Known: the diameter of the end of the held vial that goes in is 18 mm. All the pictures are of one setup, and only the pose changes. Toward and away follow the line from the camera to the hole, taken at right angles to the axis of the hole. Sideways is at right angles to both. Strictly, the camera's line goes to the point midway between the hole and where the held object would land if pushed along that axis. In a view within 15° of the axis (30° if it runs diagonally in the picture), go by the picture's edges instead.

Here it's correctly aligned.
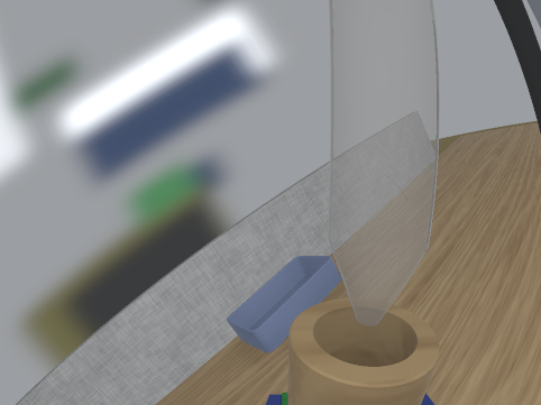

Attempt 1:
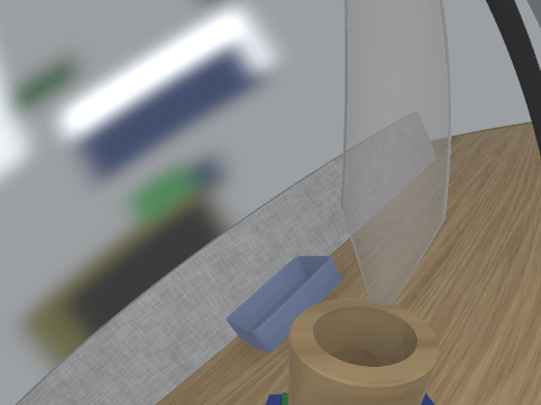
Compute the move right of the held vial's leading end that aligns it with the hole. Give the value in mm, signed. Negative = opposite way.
-2
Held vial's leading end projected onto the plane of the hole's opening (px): (374, 338)
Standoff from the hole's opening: 8 mm

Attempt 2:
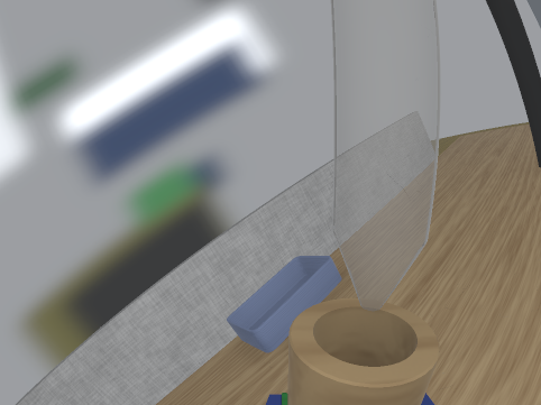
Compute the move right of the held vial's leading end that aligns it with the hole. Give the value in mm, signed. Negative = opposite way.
0
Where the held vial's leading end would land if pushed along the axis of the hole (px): (368, 320)
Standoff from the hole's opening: 4 mm
